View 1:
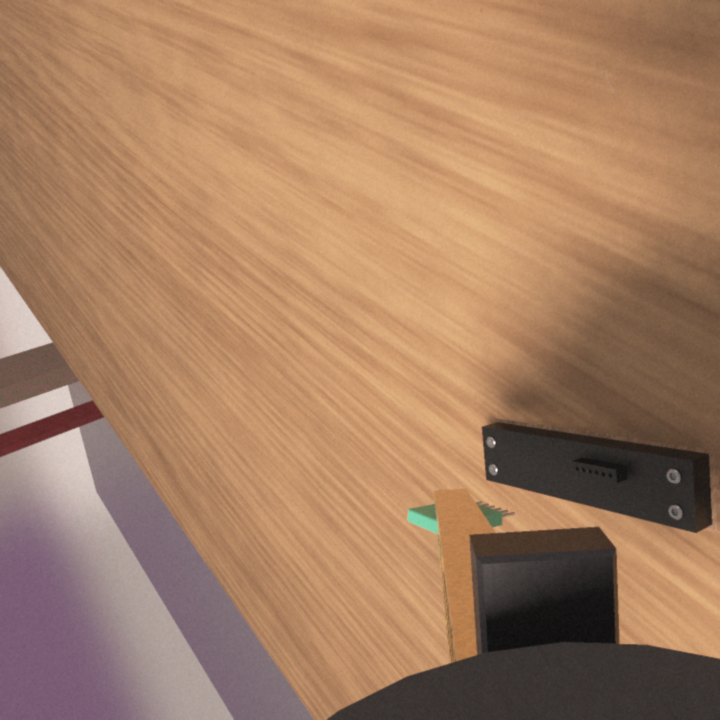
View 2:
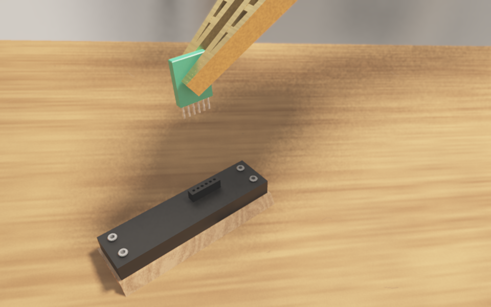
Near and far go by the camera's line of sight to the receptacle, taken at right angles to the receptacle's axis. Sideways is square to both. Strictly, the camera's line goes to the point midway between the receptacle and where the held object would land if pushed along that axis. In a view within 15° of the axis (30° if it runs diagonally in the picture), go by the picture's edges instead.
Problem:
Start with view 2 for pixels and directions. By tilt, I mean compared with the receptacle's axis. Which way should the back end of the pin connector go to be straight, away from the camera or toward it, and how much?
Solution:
Toward the camera, 6.1 degrees.
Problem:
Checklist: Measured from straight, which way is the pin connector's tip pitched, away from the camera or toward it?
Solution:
The tip is pitched 6.1° toward the camera.
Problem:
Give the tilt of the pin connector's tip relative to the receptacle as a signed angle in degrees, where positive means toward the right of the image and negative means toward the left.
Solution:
+3.2°
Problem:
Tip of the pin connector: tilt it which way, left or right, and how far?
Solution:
3.2° to the left
